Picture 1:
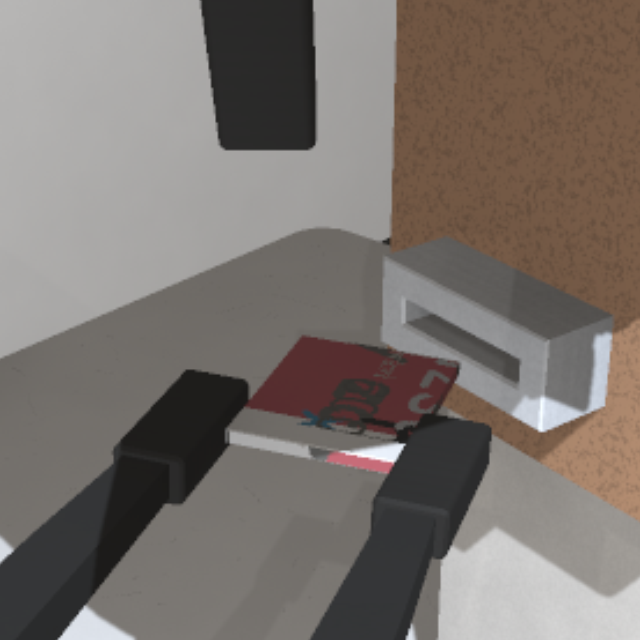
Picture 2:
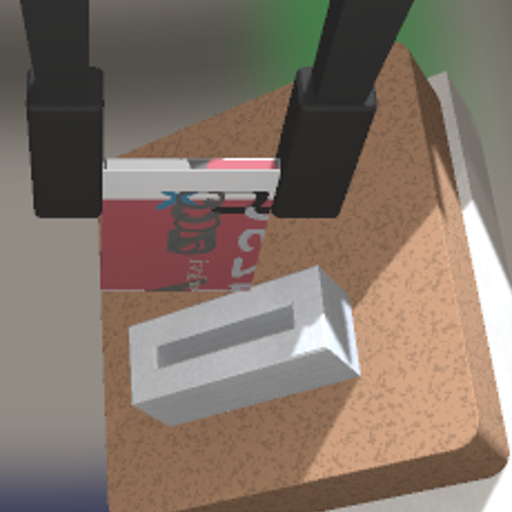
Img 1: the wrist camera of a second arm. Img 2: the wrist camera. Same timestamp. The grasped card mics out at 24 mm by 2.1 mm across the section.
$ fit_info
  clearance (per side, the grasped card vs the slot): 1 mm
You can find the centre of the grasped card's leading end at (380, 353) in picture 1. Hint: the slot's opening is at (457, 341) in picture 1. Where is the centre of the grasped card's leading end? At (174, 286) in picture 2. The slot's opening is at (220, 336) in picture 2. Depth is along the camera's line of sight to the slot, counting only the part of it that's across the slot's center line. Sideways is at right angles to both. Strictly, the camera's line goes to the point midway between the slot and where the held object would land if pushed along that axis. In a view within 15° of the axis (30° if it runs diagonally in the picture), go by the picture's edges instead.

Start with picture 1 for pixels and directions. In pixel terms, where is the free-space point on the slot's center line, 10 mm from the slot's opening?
(408, 359)
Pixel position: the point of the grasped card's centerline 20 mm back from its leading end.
(340, 412)
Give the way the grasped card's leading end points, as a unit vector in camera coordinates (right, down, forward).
[0.29, -0.41, 0.86]
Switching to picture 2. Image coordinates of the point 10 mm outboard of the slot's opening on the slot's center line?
(191, 314)
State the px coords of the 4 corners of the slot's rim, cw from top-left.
(154, 345), (289, 303), (292, 326), (156, 367)
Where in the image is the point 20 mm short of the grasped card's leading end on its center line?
(184, 215)
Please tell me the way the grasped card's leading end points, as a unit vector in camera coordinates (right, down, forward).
[0.00, 0.45, 0.89]
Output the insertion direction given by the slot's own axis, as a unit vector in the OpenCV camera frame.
[0.57, 0.33, 0.75]
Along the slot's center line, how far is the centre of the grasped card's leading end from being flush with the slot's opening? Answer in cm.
1.55 cm
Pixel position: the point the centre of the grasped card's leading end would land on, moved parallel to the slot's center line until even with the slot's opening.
(220, 321)
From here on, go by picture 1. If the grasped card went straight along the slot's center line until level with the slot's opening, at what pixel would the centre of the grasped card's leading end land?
(459, 325)
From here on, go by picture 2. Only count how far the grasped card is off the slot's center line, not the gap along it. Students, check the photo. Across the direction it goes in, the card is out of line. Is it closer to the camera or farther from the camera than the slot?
Farther
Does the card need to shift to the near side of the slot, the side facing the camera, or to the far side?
near
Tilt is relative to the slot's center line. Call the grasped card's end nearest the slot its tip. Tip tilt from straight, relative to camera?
23° away from the camera.
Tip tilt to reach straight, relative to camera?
23° toward the camera.
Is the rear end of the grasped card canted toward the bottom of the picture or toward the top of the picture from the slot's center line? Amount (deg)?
Up, 27°
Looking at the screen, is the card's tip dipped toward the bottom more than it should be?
Yes
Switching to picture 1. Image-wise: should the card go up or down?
Down
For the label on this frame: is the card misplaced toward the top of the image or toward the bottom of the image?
Top
